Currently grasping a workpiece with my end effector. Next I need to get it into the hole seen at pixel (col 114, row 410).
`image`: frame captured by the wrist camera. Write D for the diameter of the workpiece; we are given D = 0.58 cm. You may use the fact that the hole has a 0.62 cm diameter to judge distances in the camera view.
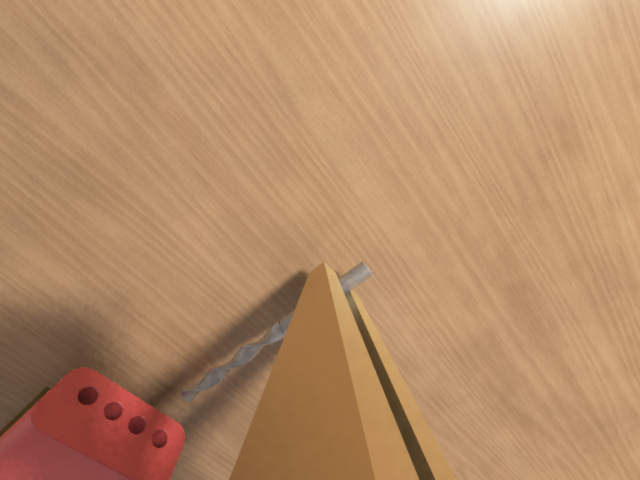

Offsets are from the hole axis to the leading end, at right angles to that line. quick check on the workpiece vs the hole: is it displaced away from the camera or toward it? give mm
away from the camera, 6 mm
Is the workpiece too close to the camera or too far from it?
Too far
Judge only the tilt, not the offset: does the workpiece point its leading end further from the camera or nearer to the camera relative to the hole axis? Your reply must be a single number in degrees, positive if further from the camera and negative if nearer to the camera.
-6
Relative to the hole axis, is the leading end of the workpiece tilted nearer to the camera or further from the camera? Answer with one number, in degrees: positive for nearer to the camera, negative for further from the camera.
6
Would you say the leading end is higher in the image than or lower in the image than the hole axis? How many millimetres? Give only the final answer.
Lower, 13 mm
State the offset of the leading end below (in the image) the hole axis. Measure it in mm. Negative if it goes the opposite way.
13
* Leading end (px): (185, 396)
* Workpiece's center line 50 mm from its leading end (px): (296, 318)
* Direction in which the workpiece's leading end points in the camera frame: [-0.81, 0.59, 0.08]
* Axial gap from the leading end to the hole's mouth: 21 mm
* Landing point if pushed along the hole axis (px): (148, 426)
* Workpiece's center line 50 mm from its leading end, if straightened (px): (285, 314)
